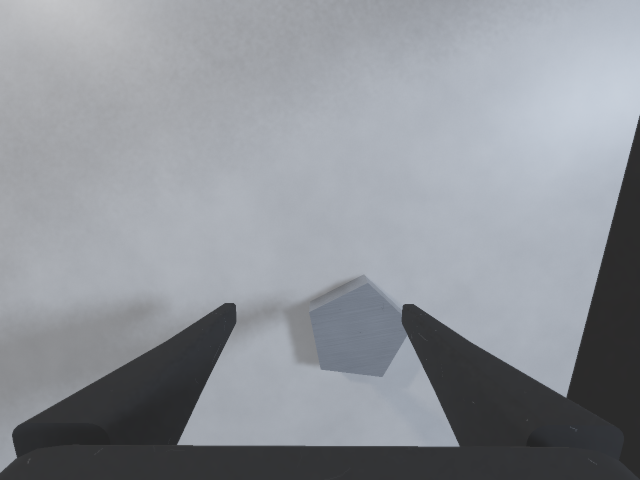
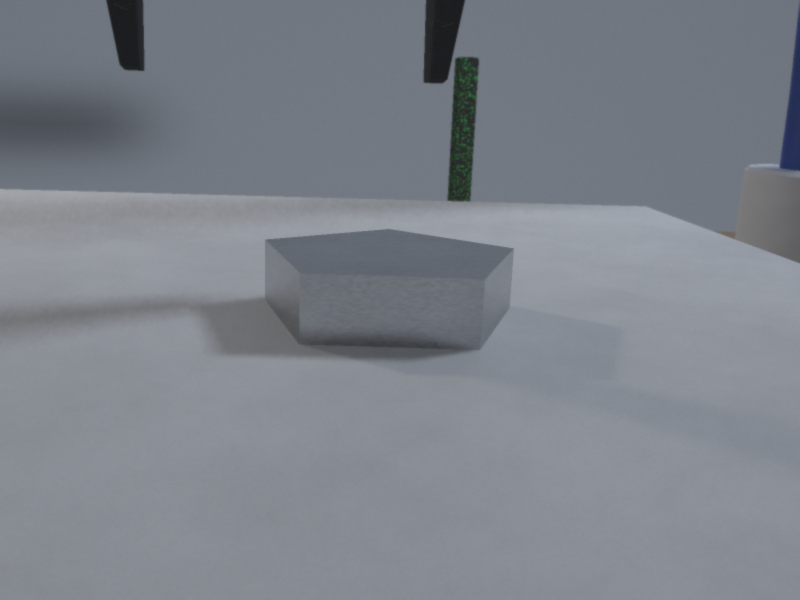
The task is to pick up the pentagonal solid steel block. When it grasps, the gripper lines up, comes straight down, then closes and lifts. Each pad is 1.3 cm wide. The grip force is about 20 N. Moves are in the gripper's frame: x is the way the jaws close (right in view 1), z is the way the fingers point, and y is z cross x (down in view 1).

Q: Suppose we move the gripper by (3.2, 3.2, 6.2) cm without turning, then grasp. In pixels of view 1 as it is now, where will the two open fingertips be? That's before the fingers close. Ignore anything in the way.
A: (301, 316) and (418, 316)

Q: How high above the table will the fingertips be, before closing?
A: 0.8 cm

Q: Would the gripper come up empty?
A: No.
